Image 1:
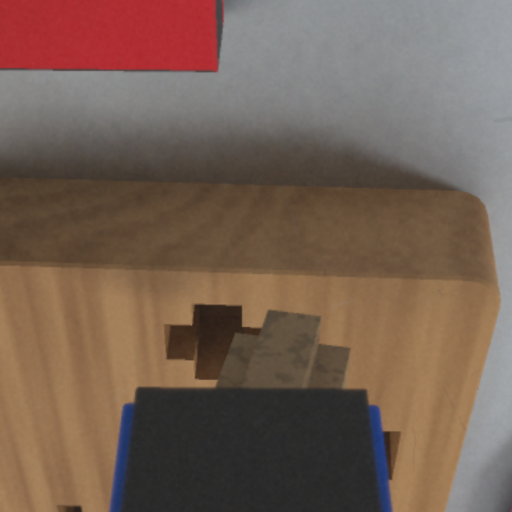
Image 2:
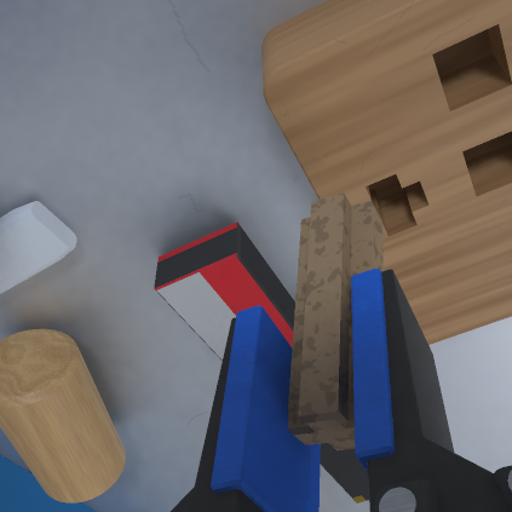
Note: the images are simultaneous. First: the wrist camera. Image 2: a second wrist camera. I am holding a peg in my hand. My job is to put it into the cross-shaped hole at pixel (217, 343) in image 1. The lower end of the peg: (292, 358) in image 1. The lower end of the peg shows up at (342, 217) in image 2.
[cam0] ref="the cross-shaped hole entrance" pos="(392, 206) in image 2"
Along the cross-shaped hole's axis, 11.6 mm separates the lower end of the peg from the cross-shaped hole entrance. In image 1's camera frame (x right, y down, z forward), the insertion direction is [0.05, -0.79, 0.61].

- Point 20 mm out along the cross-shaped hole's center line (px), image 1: (208, 447)
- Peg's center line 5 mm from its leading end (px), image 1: (286, 379)
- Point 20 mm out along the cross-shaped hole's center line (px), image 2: (407, 263)
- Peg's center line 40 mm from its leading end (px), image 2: (337, 392)
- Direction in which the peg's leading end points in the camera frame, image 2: [0.04, -0.86, 0.51]
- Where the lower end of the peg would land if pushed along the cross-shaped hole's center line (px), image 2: (336, 186)
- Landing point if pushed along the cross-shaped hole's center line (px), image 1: (293, 299)
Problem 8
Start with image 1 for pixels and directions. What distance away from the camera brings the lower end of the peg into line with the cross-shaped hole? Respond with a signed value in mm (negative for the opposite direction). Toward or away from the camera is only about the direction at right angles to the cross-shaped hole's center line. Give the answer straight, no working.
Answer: +9.6
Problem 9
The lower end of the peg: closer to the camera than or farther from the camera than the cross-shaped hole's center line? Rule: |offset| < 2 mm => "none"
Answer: Closer
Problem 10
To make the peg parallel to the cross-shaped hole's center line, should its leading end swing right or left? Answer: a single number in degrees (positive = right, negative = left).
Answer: -9
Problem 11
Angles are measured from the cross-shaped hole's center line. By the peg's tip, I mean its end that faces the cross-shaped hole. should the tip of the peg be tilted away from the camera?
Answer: no
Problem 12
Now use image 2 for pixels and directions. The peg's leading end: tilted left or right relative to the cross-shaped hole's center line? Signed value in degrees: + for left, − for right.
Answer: -10
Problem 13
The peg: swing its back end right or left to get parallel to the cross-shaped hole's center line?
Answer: Right
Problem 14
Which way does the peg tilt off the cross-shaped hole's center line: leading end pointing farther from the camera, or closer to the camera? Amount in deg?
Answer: Closer, 11°
